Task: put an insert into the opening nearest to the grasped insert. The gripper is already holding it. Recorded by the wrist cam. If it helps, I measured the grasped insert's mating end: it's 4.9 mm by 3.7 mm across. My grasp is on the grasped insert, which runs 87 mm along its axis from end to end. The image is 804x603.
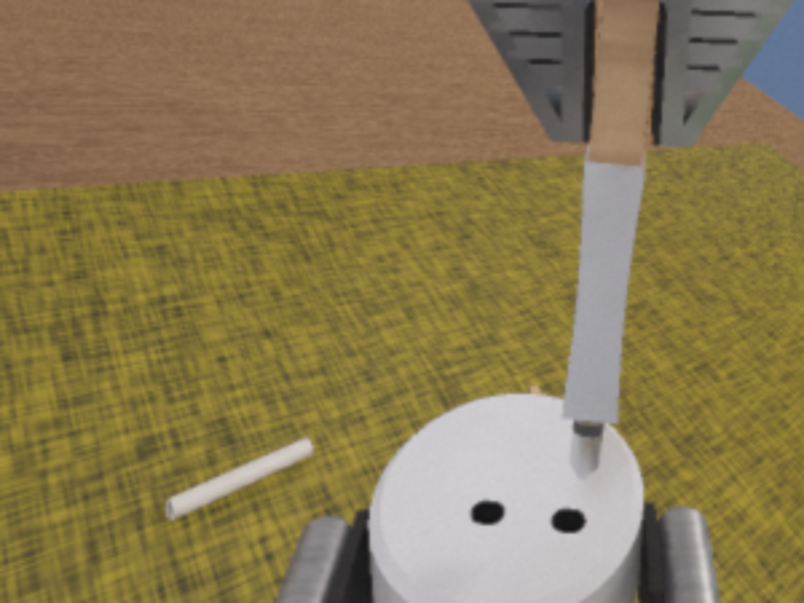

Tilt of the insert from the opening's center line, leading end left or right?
left

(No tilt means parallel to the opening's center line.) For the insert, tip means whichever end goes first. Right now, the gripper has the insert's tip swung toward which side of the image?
Left

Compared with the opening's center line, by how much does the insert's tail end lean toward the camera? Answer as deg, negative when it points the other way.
0.3

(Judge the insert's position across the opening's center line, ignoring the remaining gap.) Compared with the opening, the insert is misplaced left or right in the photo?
Right

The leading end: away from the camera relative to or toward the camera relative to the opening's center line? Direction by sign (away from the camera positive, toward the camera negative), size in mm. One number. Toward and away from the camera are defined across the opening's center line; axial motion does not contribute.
-1

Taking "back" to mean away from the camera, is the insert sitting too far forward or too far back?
too far forward
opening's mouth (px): (568, 520)
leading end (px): (583, 475)
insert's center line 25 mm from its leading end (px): (597, 340)
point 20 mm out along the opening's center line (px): (570, 418)
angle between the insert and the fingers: 3.4 deg
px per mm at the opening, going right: 6.1
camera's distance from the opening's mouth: 14.1 cm
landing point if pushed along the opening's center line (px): (581, 527)
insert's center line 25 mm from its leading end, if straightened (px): (587, 339)
